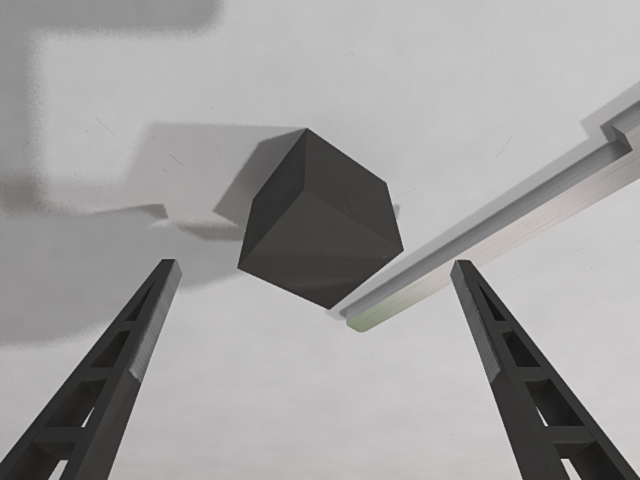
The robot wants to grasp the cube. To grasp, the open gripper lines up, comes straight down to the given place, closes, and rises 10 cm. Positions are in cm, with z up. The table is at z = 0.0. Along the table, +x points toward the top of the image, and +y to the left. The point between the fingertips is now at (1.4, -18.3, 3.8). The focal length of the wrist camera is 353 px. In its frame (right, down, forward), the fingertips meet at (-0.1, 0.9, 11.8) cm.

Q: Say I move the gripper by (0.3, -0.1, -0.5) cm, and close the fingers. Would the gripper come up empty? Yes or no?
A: No

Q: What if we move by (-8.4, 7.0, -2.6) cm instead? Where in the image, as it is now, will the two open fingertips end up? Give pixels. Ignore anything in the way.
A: (106, 337) and (273, 337)

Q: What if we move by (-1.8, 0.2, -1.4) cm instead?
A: (196, 270) and (425, 271)
